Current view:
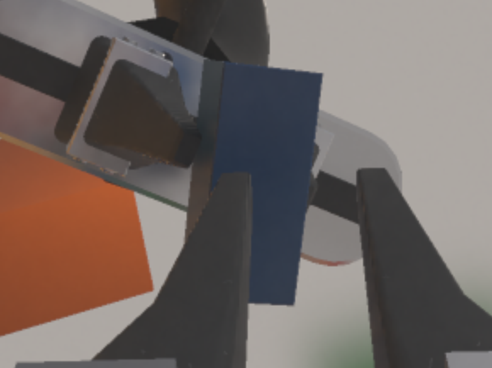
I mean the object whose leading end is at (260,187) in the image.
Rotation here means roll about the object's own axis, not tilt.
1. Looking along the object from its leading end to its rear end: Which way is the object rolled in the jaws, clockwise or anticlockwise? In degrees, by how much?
17.3° anticlockwise
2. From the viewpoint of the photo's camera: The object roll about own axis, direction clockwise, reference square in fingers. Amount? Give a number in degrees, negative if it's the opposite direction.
-17.3
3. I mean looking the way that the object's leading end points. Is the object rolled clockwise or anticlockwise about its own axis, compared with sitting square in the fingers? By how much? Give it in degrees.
17.3° clockwise
